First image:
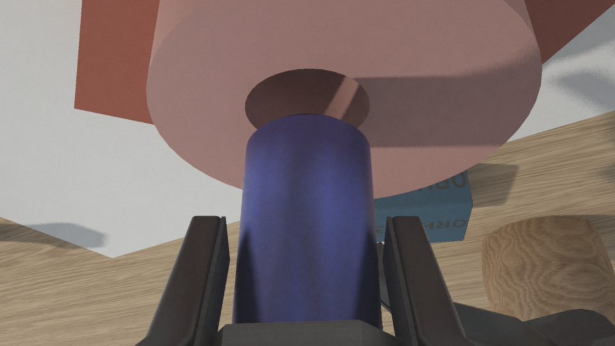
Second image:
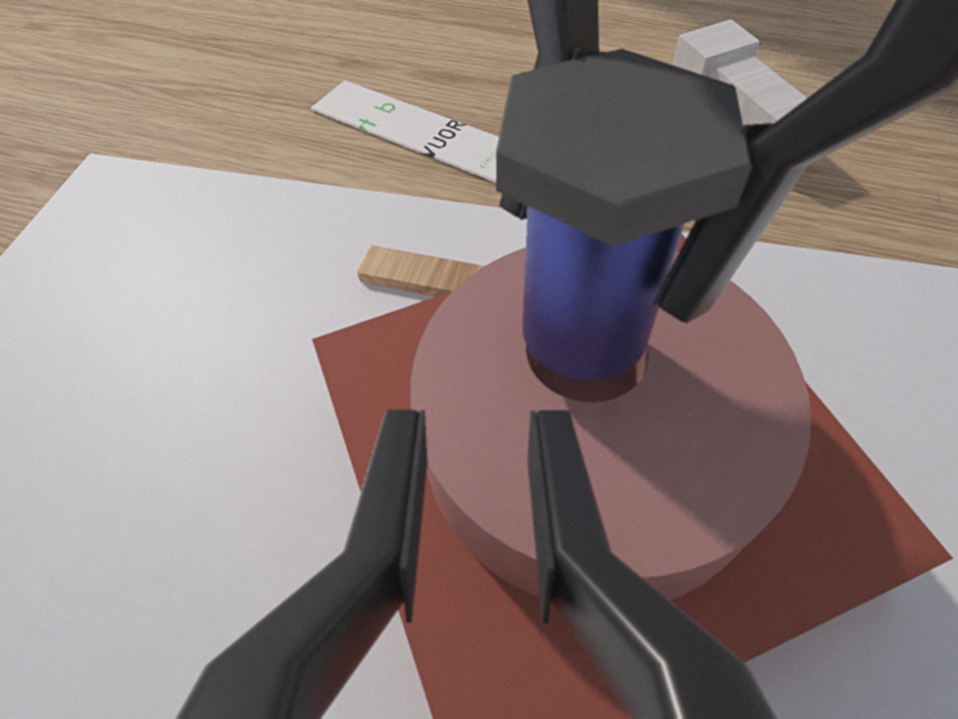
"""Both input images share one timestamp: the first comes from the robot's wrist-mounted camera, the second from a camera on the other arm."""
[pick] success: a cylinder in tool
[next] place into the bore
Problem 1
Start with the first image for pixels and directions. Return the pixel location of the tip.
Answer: [308, 146]

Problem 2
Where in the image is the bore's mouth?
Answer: [307, 109]

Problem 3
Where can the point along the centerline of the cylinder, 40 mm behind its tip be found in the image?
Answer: [306, 317]

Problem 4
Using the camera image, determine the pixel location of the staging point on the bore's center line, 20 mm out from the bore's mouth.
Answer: [309, 184]

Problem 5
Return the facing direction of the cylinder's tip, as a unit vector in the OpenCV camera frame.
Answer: [0.01, -0.84, 0.54]

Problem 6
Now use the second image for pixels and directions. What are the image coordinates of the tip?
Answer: [584, 333]

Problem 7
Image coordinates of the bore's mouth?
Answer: [586, 349]

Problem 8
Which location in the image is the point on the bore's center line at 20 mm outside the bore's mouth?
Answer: [596, 296]

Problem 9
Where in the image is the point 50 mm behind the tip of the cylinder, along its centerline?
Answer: [617, 141]

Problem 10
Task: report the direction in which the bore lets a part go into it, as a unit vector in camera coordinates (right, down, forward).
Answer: [0.04, 0.55, 0.83]

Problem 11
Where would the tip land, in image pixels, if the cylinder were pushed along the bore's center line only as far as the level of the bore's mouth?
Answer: [580, 355]

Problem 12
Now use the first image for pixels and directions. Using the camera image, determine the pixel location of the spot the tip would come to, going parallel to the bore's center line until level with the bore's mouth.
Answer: [307, 115]

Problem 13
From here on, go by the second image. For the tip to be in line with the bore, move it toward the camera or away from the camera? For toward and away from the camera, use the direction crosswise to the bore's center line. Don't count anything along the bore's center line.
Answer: away

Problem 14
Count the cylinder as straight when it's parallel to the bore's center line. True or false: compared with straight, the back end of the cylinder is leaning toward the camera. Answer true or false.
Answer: false

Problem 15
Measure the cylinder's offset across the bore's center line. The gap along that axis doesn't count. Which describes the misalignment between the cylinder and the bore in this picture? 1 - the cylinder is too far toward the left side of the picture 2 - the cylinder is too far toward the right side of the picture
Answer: 1

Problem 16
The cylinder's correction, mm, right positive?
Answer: 1.2 mm

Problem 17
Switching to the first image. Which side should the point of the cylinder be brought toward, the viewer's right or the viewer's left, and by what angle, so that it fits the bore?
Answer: The viewer's left, 2°

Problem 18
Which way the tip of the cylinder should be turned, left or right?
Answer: It should be turned to the left.
